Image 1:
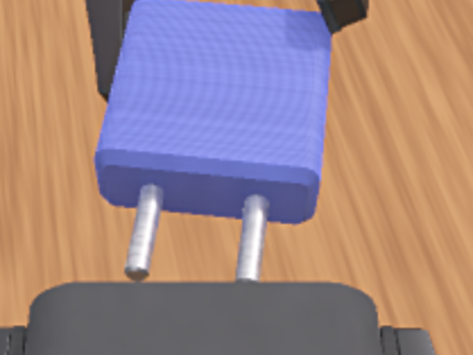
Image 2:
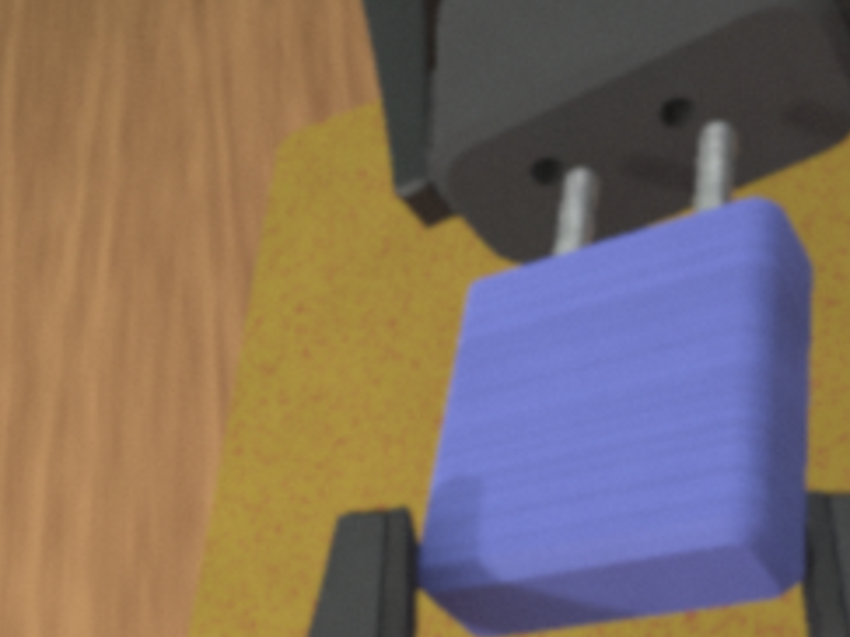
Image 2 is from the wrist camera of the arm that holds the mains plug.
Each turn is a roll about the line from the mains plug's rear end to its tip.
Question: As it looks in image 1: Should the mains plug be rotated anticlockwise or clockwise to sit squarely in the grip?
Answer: anticlockwise

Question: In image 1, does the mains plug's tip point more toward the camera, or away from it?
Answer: toward
